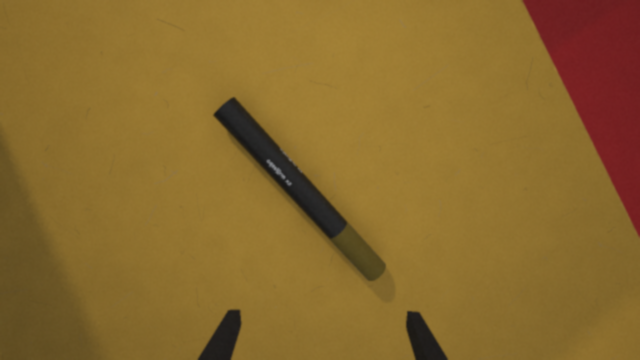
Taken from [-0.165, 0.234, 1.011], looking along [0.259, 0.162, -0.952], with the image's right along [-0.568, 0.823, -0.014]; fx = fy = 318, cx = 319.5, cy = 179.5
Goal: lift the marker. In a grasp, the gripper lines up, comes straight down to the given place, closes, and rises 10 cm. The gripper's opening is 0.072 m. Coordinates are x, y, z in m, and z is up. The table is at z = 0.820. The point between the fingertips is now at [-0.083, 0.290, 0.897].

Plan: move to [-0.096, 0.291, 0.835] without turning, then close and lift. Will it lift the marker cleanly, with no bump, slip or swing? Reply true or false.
false
